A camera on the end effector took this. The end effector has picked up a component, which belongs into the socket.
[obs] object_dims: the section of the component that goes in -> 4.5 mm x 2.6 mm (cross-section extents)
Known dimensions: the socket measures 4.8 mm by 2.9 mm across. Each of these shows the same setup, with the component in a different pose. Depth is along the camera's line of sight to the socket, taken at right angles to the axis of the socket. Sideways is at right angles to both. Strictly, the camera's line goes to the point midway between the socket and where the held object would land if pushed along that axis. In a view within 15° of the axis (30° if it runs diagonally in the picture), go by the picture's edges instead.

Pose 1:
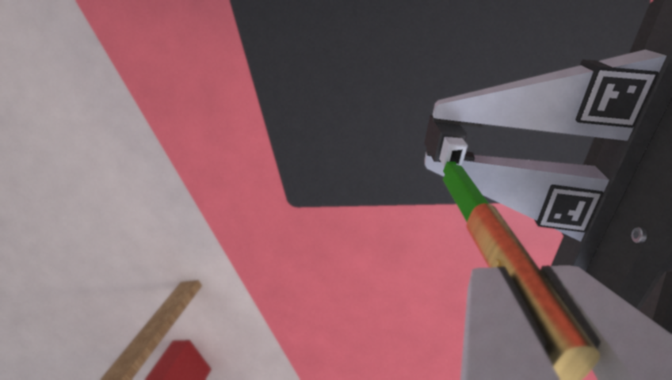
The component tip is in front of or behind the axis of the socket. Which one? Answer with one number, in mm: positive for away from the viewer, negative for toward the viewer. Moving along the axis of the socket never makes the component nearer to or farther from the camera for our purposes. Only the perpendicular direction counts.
2
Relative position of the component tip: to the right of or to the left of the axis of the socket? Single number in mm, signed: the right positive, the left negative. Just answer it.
-4
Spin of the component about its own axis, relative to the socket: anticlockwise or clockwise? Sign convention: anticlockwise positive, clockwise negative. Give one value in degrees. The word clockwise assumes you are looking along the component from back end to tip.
-9
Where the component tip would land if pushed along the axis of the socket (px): (448, 166)

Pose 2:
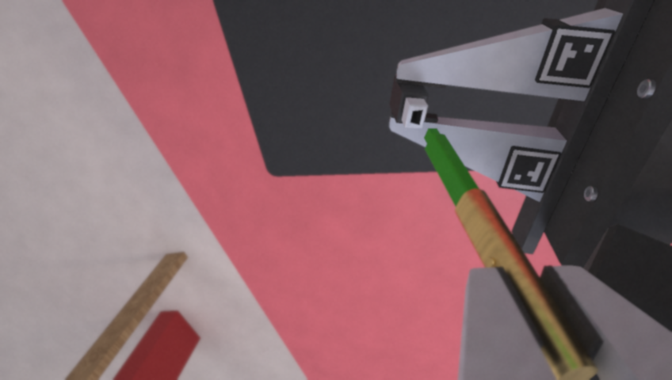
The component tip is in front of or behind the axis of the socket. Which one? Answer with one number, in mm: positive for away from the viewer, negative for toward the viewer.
3
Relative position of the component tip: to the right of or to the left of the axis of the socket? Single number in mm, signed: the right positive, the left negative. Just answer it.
1
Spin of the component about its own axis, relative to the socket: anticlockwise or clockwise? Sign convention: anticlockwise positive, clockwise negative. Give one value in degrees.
-9
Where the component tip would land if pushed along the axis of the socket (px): (424, 123)

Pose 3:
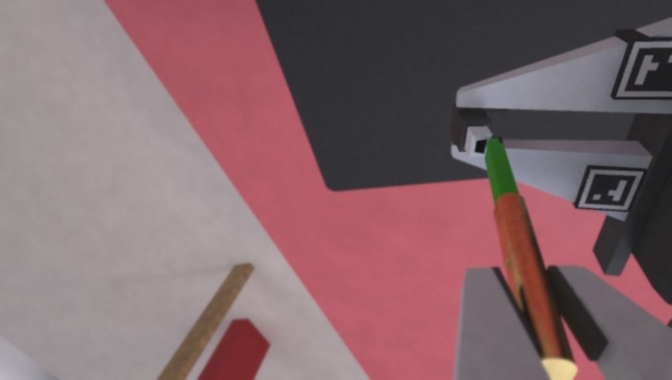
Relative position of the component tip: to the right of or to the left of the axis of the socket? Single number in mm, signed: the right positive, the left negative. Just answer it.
3
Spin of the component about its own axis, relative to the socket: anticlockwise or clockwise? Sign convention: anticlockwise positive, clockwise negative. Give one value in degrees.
-1
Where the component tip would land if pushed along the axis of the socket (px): (491, 143)

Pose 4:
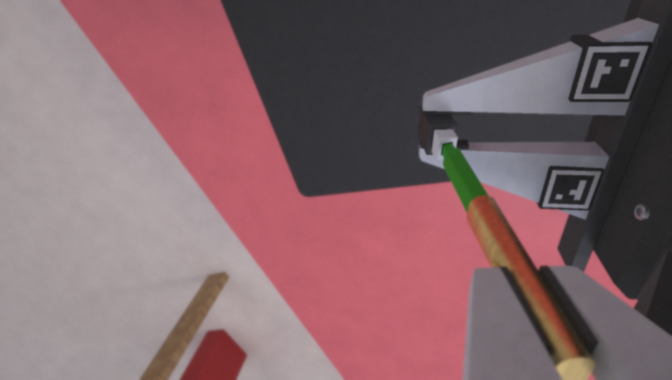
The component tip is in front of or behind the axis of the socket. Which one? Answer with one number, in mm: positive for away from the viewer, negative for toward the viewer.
0
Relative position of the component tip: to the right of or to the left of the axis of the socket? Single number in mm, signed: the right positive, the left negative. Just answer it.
0
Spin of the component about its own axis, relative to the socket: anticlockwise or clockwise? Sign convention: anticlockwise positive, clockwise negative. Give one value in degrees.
0
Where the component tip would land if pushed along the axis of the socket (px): (446, 149)
